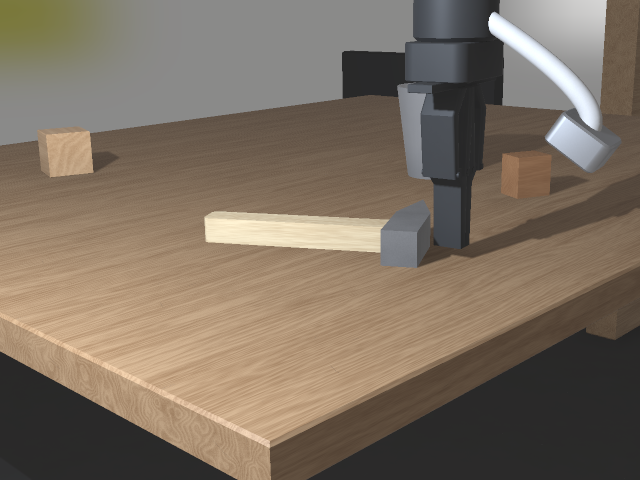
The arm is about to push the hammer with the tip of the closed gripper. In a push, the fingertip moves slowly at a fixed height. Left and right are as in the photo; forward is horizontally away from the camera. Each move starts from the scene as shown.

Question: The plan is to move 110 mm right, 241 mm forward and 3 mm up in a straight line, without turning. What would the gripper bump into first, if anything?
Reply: The block

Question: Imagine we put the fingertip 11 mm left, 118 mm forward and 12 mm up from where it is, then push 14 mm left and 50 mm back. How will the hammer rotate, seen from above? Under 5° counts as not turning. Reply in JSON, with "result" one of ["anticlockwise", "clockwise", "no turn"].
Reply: {"result": "no turn"}

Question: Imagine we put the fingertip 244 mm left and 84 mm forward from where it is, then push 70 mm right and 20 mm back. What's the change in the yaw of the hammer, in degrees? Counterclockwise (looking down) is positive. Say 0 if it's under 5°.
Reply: 0

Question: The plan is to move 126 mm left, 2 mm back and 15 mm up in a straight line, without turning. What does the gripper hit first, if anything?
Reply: The hammer
